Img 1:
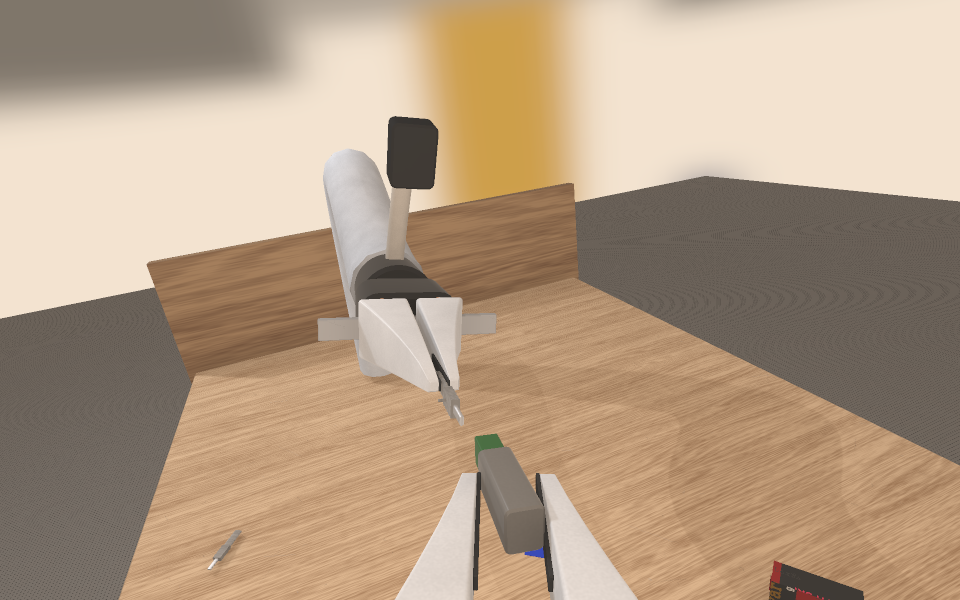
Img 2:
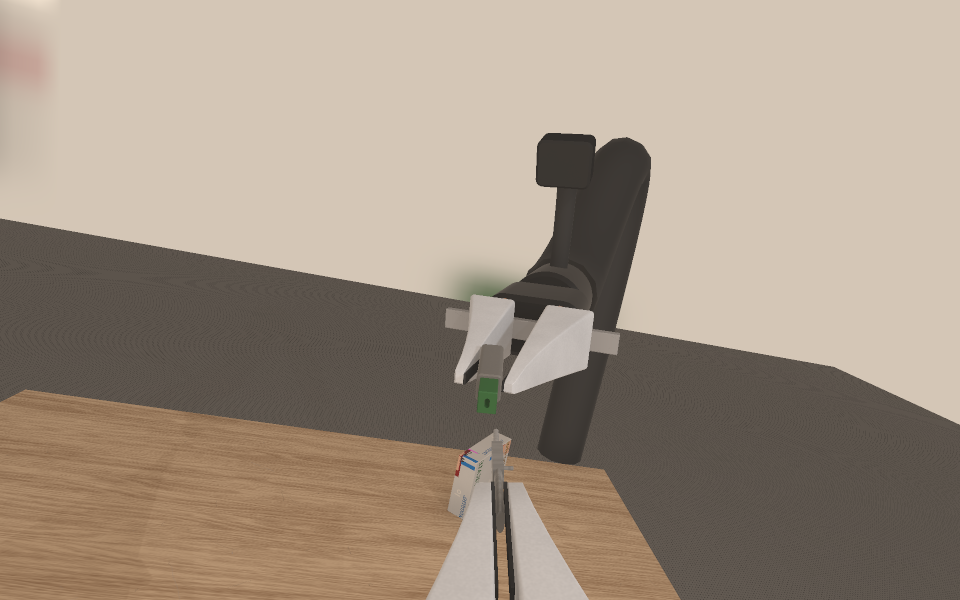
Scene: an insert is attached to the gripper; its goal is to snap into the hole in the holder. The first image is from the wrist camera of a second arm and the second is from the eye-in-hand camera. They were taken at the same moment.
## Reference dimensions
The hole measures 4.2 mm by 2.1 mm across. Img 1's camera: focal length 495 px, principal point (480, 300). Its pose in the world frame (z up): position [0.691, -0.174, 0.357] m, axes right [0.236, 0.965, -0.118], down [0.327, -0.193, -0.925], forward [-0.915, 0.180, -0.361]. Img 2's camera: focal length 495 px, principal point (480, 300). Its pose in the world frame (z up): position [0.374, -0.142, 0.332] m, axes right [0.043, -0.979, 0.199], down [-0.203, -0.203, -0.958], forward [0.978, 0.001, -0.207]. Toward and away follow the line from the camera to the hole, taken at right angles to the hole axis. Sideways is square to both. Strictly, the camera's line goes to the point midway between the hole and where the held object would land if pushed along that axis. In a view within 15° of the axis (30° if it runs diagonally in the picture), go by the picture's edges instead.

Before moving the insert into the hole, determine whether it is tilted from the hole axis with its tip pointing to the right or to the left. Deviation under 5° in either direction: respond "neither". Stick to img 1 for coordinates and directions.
neither
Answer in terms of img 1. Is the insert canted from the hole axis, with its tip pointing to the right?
Yes
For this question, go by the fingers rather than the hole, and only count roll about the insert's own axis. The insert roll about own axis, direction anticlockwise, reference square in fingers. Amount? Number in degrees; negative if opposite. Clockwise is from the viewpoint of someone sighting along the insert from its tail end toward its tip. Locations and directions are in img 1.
0
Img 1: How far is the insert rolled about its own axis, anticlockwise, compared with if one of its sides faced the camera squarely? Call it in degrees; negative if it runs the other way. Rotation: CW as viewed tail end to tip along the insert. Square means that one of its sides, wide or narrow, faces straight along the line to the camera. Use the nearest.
28
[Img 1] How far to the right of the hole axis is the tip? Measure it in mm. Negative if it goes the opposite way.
-3.9
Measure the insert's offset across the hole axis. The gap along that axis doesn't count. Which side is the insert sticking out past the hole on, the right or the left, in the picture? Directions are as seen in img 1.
left
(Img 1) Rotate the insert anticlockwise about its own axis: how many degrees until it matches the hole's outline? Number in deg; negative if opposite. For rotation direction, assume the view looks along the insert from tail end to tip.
-4
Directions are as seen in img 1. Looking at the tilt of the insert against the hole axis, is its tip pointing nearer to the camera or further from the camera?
Further
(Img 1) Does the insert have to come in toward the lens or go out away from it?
out
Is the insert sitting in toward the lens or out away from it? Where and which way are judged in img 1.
in
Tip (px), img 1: (461, 421)
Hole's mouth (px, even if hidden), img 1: (486, 447)
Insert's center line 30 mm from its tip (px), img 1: (444, 389)
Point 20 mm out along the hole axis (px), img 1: (473, 421)
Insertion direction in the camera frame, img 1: [0.22, 0.20, -0.95]
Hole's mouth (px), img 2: (487, 403)
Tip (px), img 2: (496, 433)
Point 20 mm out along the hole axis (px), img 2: (483, 432)
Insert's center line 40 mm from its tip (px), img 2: (499, 514)
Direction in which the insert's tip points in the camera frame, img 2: [0.00, -0.31, 0.95]
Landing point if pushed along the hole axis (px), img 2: (498, 403)
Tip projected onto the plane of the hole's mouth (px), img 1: (473, 448)
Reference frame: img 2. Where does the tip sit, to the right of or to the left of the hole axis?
Right
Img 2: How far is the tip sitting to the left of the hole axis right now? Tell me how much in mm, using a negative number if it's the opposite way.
-4.3
